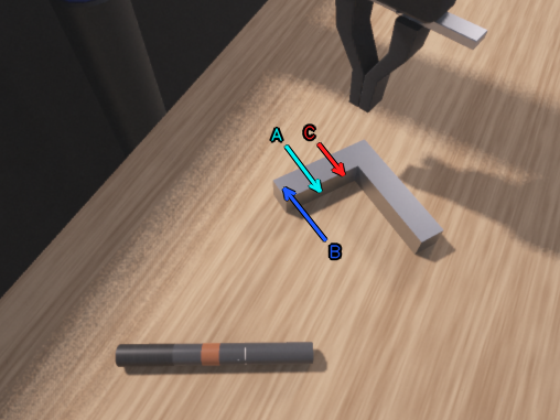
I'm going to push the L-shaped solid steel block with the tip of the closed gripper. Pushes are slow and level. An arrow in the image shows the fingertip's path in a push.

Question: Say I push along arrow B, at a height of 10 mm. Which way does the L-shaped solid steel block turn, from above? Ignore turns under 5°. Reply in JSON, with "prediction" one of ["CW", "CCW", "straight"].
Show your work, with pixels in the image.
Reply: The push goes from (325, 239) to (285, 189).
In the image, it goes mostly up.
The center of mass is at (359, 188).
The push's line passes left of the center of mass.
Pushing up, left of the center of mass, turns it clockwise.
Answer: {"prediction": "CW"}
